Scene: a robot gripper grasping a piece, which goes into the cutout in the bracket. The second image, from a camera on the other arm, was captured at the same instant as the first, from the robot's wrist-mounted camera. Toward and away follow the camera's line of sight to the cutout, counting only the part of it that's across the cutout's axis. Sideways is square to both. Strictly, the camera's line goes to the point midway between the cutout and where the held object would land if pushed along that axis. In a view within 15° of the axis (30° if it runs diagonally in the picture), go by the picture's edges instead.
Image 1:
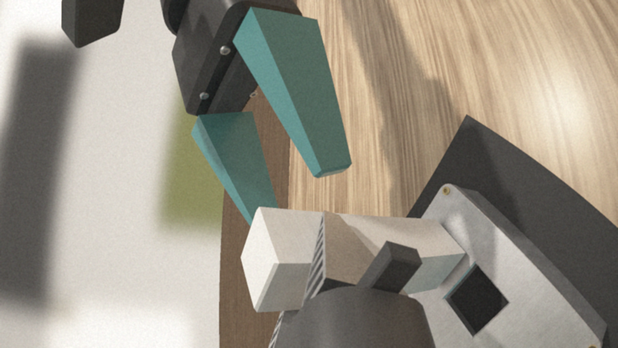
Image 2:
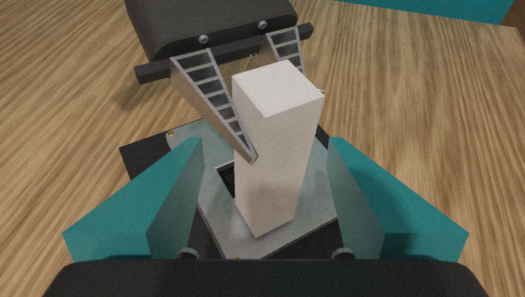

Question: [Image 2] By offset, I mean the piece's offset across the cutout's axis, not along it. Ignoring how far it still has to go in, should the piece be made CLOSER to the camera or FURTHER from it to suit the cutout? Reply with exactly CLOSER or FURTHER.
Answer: FURTHER

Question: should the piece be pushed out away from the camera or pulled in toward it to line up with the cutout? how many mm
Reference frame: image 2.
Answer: pushed out away from the camera, 34.5 mm

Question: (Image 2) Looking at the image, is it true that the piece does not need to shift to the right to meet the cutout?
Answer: Yes

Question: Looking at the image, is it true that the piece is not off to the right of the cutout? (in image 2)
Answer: No

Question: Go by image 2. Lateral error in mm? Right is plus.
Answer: 17.1 mm
